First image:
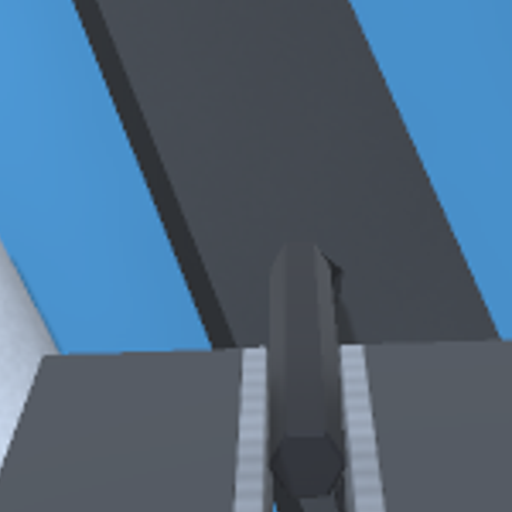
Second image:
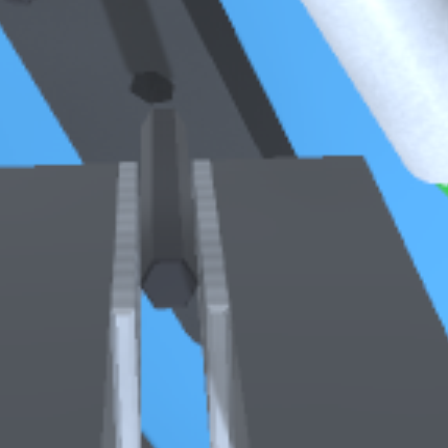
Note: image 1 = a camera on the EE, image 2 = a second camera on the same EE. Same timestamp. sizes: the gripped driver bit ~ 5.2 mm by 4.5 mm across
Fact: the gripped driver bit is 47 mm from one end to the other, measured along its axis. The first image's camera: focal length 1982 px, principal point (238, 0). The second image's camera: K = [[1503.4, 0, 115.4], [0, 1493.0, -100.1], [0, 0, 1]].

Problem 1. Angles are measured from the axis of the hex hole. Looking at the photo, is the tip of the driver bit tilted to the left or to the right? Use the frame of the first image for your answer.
To the right.

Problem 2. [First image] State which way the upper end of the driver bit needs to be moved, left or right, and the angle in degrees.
Right, 10 degrees

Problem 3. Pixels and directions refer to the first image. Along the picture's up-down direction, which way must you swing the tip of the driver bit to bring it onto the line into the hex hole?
Downward

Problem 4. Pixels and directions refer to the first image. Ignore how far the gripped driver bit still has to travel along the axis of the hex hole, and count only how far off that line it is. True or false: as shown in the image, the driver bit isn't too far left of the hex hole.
False

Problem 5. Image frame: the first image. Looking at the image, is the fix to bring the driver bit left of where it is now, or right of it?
The fix is to bring it right.

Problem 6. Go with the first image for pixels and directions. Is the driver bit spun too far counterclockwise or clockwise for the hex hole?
Clockwise
